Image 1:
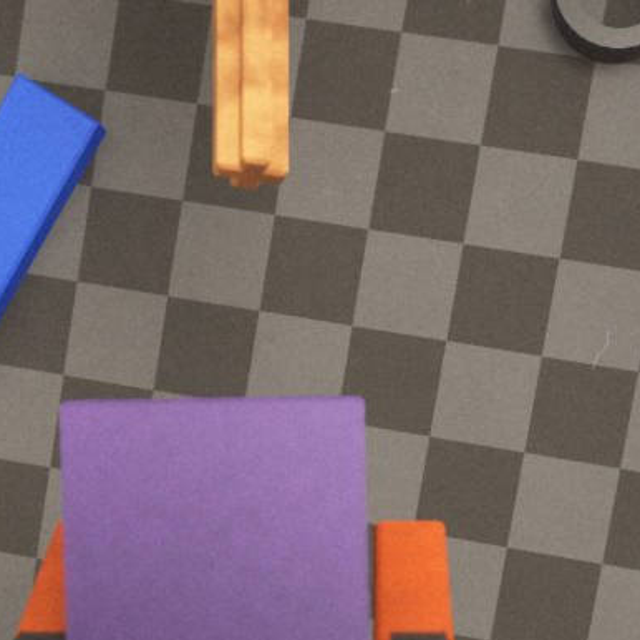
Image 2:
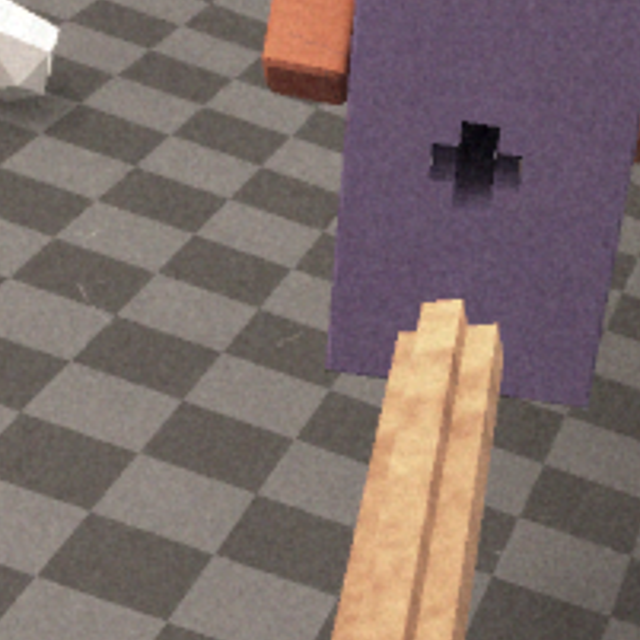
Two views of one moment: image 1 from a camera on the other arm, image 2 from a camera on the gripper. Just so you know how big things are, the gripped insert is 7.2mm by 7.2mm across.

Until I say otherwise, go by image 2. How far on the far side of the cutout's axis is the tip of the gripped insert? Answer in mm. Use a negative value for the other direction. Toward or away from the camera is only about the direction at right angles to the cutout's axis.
1.8
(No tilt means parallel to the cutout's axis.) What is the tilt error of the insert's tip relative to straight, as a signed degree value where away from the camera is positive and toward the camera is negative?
-2°
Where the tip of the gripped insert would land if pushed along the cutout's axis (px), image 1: [256, 436]
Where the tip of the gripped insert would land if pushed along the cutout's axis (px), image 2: [471, 188]
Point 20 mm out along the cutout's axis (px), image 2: [461, 280]
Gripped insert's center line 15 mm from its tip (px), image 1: [250, 28]
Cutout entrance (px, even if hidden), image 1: [253, 434]
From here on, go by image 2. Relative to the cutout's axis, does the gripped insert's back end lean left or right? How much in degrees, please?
Left, 1°
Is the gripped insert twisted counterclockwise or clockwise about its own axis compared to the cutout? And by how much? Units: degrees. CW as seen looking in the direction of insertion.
Counterclockwise, 16°
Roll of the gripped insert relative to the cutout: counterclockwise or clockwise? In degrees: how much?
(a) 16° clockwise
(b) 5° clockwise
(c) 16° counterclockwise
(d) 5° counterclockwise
c
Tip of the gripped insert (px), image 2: [451, 343]
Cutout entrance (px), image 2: [475, 168]
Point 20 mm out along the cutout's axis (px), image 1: [248, 233]
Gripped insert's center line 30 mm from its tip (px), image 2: [407, 591]
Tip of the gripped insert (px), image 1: [250, 176]
